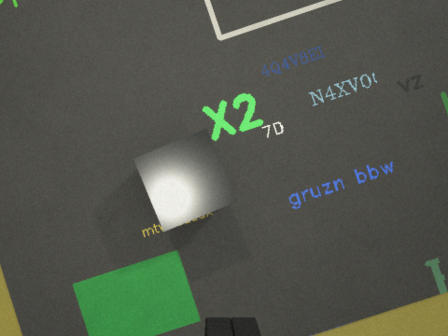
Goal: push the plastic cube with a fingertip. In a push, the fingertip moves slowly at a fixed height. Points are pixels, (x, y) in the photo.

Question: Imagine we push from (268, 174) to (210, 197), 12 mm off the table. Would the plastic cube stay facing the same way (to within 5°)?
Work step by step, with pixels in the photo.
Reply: In the photo, it goes mostly left.
The center of mass is at (183, 182).
The push's line passes below the center of mass.
Pushing left, below the center of mass, turns it clockwise.
Answer: No.
